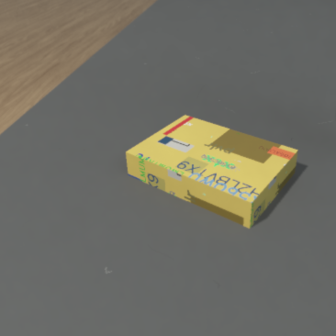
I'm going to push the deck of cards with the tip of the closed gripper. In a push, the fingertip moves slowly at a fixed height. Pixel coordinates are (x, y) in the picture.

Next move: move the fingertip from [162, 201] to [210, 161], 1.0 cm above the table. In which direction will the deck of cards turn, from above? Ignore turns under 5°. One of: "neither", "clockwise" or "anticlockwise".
neither
